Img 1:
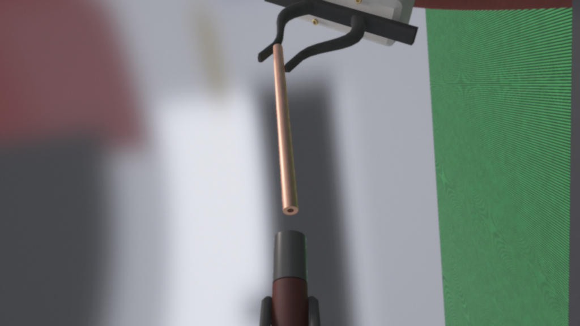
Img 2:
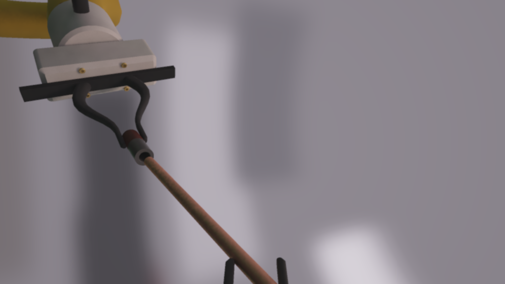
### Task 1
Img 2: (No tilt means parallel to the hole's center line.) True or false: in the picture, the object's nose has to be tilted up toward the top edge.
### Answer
True
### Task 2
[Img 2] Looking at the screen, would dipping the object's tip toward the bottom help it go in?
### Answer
No
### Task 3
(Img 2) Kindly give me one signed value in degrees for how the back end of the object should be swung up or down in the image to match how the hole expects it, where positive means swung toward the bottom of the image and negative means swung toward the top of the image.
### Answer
+1.7°
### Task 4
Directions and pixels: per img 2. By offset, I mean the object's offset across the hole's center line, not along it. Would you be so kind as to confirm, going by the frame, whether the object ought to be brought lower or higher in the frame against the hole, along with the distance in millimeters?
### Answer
Lower, 2.6 mm
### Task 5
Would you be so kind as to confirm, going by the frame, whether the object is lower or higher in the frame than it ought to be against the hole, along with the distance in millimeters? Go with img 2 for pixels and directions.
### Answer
Higher, 2.6 mm
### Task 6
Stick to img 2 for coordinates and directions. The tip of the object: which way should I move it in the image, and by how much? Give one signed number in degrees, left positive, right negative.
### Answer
-3.7°
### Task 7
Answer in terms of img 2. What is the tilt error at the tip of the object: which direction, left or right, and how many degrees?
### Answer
Left, 3.7°
